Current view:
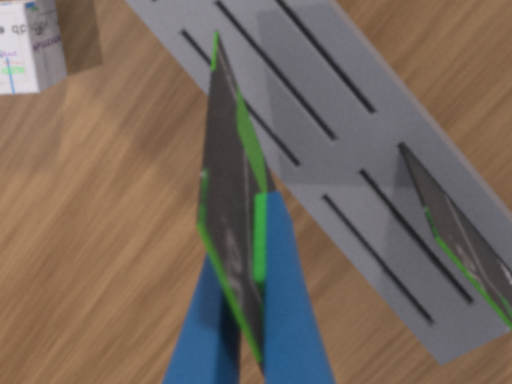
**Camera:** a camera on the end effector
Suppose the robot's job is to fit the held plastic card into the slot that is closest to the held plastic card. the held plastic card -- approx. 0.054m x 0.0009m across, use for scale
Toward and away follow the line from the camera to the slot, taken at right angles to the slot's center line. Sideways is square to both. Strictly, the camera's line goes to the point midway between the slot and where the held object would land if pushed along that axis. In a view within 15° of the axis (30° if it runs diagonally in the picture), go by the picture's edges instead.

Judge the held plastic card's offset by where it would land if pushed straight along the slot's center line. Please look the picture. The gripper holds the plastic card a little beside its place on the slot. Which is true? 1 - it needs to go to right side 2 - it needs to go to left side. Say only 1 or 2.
2
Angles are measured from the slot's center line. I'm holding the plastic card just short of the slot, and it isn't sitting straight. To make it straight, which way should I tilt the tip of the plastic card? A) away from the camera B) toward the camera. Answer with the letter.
A
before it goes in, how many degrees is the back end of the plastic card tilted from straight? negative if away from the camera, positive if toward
-4°
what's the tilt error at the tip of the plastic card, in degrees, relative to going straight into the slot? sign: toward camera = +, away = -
+4°
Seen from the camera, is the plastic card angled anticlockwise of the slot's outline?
No
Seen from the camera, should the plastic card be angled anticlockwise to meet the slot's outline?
Yes
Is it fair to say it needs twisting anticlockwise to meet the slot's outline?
Yes
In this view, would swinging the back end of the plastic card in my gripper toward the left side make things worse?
No
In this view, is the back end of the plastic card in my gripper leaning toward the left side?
No
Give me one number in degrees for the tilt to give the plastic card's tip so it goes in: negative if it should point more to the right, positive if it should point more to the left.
-11°
